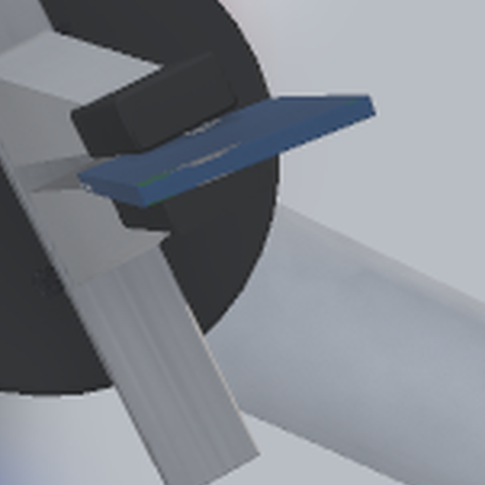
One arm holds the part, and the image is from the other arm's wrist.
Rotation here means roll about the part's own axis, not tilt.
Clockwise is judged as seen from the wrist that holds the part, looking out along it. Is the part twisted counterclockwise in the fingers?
Yes
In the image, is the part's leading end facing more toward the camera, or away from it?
Toward
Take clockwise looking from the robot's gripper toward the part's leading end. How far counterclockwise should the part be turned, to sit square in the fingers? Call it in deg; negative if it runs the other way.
-5.1
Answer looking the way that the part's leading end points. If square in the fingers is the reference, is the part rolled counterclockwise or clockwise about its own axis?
Counterclockwise
